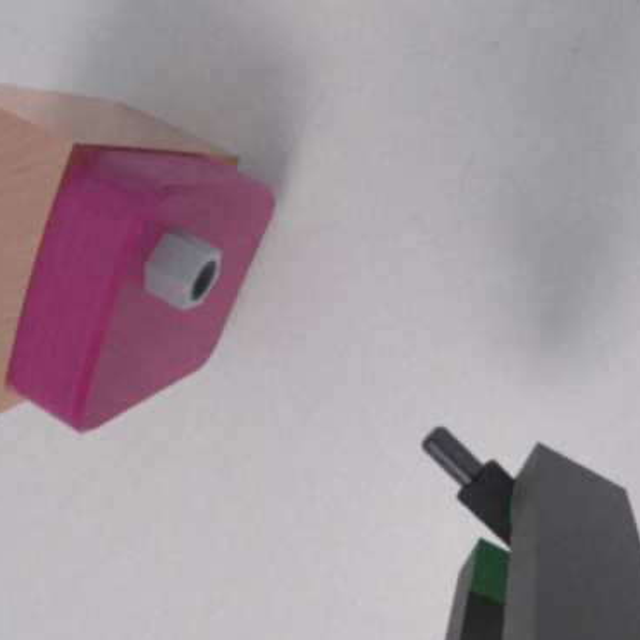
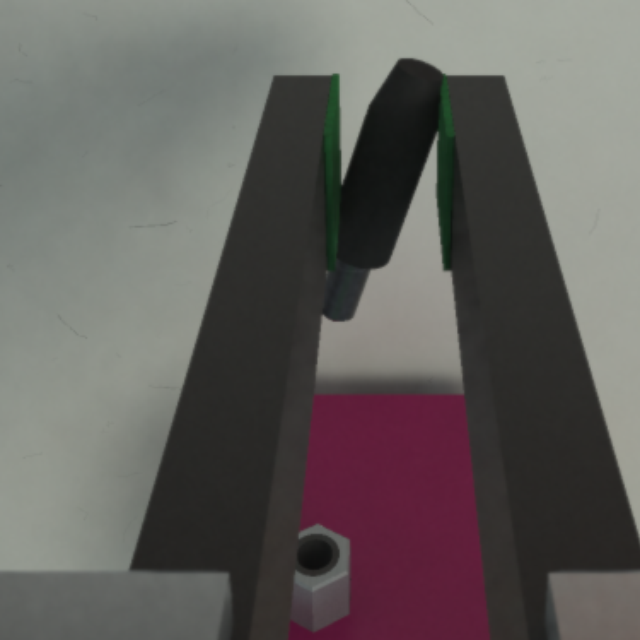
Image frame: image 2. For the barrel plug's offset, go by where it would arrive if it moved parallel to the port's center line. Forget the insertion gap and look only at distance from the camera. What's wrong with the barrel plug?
Too close to the camera.
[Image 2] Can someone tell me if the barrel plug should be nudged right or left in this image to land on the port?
It should be nudged left.
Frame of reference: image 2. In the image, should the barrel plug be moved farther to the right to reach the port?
No
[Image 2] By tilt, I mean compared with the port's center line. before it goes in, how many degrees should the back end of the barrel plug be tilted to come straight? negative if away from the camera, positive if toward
-2°
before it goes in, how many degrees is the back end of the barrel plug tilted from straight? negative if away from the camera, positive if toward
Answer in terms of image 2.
+2°
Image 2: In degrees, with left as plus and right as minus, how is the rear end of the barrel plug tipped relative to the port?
-17°
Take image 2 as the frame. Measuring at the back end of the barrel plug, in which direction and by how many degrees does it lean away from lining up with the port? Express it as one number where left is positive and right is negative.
-17°
